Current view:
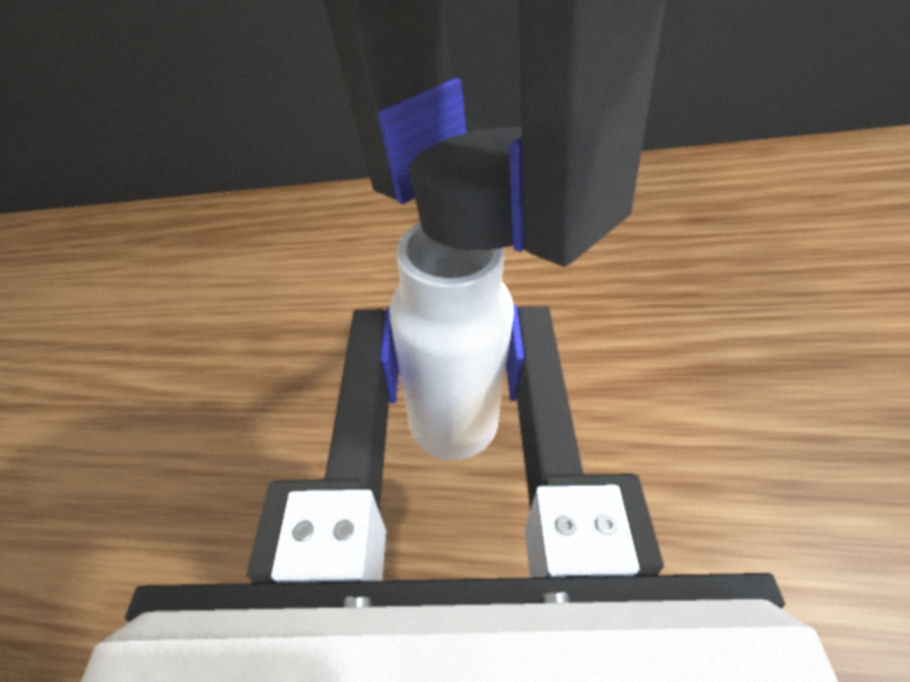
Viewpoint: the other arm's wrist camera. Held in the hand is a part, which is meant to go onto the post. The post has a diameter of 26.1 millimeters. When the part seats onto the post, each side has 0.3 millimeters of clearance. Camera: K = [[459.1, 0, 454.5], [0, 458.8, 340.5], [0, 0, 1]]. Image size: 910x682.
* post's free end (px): (450, 247)
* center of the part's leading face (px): (492, 212)
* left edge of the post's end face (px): (398, 246)
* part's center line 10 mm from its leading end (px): (487, 166)
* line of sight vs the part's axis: 63°
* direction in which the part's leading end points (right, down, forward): [0.15, 0.73, 0.66]
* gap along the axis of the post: 11.8 mm
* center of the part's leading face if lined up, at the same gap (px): (449, 205)
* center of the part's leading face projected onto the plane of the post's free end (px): (489, 253)

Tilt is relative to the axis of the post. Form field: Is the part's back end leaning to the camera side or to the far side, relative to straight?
The back end leans 9° to the far side.

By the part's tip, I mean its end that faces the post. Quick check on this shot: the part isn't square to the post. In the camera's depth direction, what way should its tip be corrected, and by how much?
Away from the camera, 9°

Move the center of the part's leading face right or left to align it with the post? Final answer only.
left

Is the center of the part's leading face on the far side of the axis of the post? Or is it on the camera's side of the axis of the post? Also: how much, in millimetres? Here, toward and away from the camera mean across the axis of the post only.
camera's side, 2.0 mm

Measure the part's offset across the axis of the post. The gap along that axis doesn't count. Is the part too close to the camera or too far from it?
Too close

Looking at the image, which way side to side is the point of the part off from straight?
Right

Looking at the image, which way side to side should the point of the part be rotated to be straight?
Left
